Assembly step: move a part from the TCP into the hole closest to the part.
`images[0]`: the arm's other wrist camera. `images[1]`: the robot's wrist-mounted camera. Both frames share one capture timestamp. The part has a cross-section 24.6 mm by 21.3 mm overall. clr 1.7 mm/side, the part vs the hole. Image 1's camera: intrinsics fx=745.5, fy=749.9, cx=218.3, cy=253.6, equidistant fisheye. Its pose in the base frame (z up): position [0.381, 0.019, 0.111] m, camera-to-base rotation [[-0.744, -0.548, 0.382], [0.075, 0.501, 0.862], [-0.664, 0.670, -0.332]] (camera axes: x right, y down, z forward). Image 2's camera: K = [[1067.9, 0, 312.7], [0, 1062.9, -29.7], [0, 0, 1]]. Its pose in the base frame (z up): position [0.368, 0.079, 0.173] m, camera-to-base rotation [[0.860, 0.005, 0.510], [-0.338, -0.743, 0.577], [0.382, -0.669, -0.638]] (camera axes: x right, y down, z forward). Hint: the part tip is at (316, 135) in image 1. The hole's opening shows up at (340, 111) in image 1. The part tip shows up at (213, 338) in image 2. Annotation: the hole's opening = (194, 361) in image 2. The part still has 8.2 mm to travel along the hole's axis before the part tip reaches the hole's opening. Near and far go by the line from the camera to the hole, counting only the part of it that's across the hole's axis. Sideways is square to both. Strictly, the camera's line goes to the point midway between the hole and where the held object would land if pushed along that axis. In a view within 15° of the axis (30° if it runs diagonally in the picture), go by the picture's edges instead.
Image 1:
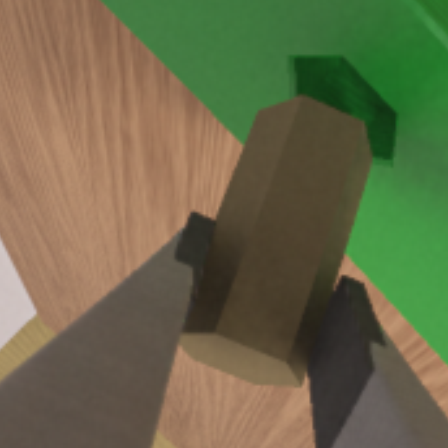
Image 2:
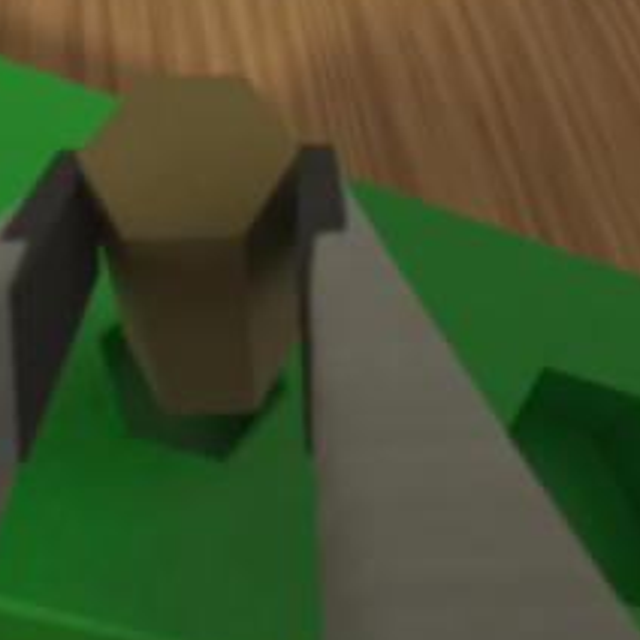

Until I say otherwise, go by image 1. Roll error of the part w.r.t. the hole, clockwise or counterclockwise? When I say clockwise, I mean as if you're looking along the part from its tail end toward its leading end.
counterclockwise
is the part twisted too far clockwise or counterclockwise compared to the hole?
counterclockwise
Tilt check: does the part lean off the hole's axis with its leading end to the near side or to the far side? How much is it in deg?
4.6° to the far side
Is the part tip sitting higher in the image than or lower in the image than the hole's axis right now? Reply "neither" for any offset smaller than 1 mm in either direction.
neither
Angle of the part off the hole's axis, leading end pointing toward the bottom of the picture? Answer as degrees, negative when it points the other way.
-21.6
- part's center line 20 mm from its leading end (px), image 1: (285, 222)
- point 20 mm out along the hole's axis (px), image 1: (277, 173)
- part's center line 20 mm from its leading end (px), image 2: (204, 270)
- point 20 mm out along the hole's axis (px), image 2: (240, 298)
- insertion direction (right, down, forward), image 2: [-0.38, 0.67, 0.64]
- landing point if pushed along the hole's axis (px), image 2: (195, 362)
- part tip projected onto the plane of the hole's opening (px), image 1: (340, 110)
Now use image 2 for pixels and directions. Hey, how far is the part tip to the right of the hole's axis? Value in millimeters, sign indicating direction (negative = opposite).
0.1
